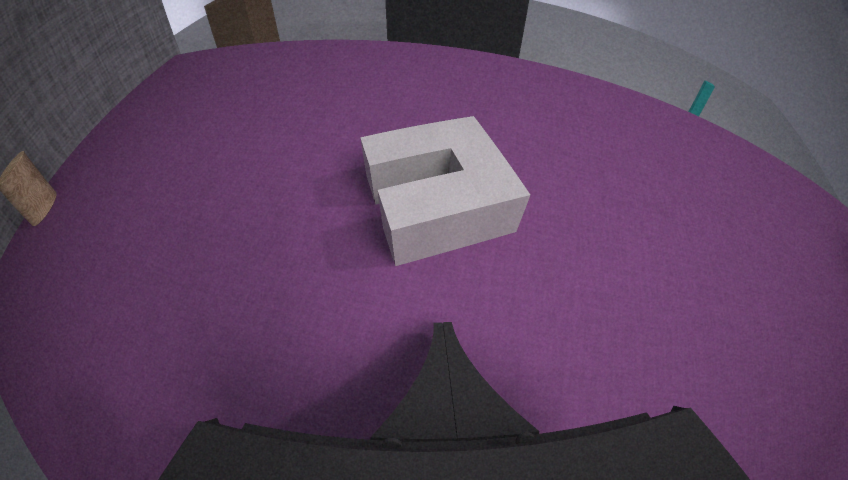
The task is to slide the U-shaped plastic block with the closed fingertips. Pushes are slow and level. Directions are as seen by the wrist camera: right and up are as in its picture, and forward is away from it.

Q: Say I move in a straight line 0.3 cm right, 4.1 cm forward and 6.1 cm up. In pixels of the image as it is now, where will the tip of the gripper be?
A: (444, 207)

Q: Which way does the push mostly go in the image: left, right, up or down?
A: up

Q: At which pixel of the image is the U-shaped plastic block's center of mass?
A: (442, 182)

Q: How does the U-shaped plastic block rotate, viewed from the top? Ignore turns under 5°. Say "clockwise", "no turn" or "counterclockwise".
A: no turn

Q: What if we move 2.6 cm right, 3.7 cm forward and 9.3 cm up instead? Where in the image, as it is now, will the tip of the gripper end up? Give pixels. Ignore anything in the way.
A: (483, 151)

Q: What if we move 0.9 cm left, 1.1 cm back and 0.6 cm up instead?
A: (423, 327)
